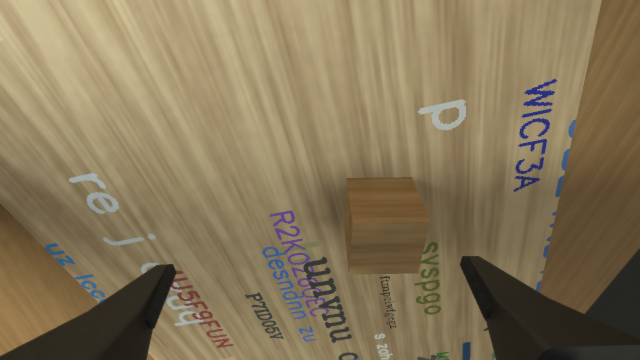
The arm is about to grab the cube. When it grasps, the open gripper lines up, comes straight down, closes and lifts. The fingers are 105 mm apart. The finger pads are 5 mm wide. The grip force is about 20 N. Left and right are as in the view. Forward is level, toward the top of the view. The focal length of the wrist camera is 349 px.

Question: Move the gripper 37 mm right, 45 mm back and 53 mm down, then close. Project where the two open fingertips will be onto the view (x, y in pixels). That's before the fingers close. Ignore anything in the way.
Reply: (289, 247) and (474, 242)

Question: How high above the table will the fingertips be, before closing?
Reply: 31 mm

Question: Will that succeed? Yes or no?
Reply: Yes

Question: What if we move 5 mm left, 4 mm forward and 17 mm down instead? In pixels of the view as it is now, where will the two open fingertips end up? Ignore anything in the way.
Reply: (174, 227) and (435, 220)

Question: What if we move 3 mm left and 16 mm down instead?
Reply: (179, 237) and (438, 230)
